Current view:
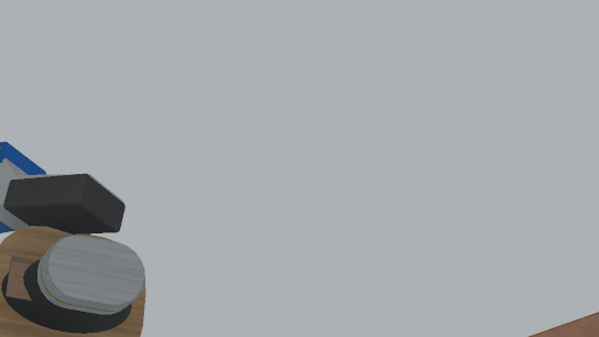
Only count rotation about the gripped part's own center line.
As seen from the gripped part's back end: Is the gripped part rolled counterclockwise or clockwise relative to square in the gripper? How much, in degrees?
7° clockwise
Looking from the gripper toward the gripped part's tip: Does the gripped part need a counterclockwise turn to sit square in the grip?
yes
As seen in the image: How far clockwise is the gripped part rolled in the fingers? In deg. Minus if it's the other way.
-7
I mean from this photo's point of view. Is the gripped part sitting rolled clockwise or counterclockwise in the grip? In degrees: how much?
7° counterclockwise
